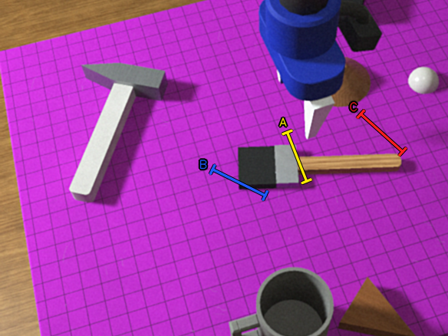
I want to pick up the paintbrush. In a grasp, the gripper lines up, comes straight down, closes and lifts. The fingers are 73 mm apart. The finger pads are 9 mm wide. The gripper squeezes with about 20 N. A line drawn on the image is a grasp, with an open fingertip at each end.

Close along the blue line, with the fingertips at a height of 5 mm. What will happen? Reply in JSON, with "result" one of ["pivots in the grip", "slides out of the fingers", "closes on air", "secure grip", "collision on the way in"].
{"result": "slides out of the fingers"}
